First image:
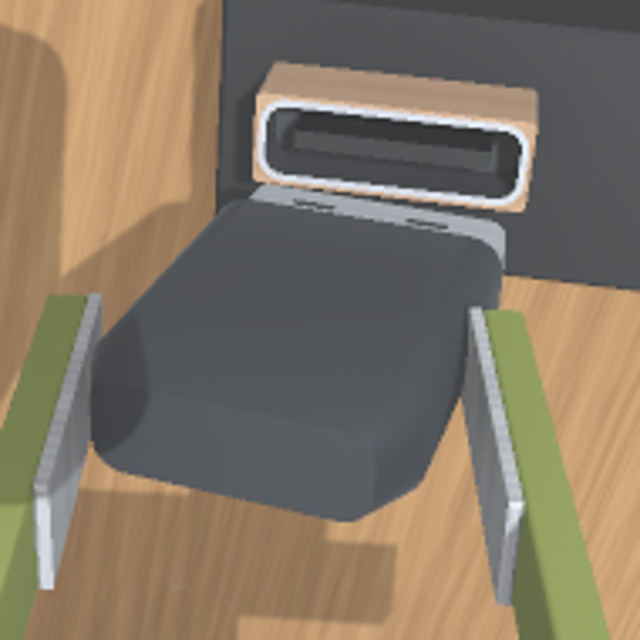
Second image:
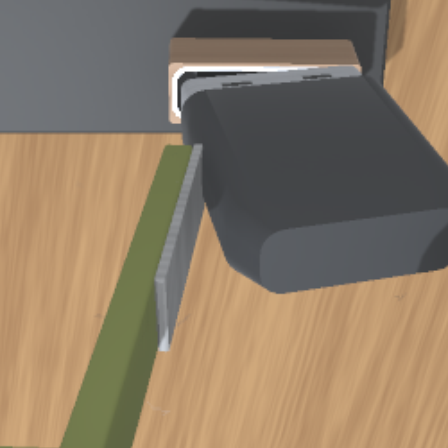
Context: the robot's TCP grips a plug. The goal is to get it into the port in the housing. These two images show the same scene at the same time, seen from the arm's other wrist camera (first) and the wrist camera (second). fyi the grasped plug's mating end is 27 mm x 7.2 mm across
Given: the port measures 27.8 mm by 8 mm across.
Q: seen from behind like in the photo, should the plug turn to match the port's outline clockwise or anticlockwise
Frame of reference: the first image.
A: clockwise
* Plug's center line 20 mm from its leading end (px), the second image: [307, 154]
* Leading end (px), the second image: [271, 93]
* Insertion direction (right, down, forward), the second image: [-0.13, -0.46, 0.88]
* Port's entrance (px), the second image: [265, 94]
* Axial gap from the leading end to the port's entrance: 10 mm
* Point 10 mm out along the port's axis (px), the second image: [269, 121]
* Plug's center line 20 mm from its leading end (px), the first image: [318, 318]
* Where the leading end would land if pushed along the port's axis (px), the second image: [267, 65]
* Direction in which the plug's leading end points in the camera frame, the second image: [-0.30, -0.45, 0.84]
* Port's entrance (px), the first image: [391, 153]
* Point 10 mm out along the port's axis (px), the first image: [382, 189]
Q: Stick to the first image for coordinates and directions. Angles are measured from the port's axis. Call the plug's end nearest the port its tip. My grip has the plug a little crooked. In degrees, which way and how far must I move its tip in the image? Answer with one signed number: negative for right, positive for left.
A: 10°
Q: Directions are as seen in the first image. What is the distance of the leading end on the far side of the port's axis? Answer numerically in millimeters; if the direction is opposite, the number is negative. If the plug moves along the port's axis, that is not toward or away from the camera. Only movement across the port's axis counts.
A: +5
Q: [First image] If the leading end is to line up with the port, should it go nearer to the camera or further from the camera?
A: Nearer
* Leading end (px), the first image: [376, 232]
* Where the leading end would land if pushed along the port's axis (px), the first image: [385, 193]
